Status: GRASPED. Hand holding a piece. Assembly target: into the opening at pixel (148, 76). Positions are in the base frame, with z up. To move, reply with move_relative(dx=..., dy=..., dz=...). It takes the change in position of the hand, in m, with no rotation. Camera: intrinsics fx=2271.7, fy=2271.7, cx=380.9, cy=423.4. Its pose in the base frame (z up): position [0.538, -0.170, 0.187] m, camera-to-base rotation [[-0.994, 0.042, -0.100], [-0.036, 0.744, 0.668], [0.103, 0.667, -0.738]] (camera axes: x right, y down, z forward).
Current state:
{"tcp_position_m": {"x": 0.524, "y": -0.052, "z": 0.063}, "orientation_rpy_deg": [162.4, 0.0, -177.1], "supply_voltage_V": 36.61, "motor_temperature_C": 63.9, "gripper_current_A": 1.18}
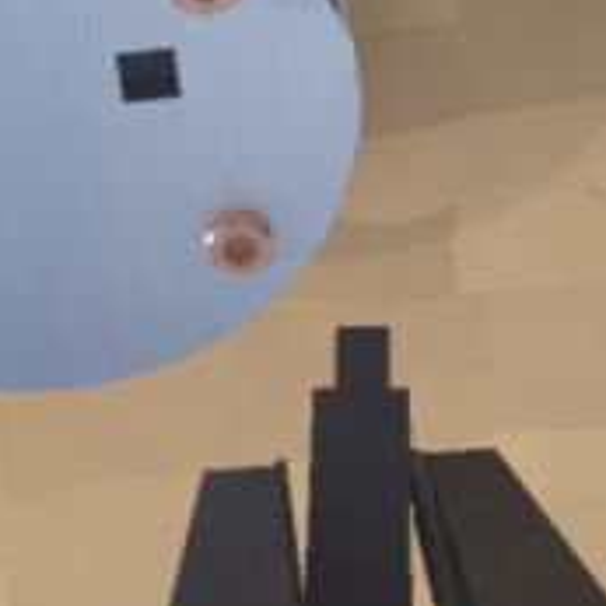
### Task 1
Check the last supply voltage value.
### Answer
36.61 V
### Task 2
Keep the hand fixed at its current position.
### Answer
move_relative(dx=0.000, dy=0.000, dz=0.000)
